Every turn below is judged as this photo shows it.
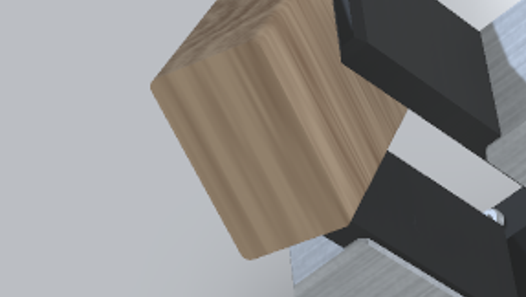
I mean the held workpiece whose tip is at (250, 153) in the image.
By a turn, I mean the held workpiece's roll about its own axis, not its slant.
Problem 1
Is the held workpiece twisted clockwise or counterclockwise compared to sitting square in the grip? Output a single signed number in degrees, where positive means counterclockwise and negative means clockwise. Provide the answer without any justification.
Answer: -15
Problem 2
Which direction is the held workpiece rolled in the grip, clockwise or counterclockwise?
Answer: Clockwise
